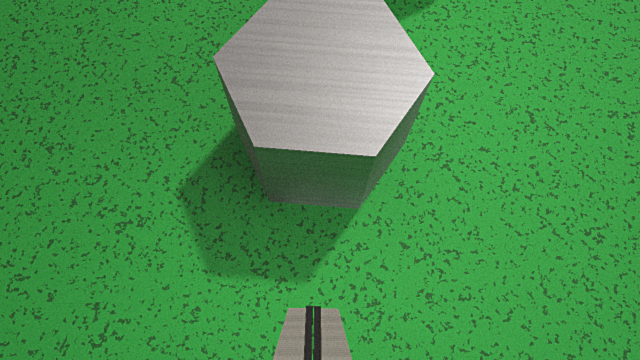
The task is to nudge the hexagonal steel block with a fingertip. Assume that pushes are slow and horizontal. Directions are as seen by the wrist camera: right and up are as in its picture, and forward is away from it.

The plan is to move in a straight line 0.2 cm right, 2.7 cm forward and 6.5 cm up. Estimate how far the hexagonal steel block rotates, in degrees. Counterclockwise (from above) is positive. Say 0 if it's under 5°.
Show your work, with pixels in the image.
The push goes from [313, 321] to [322, 66].
In the image, it goes mostly up.
The center of mass is at [321, 105]. Projected to the push's height, it's at [322, 77].
The push's line passes through the center of mass.
Pushing up, through the center of mass, slides it with almost no turn.
Answer: 0
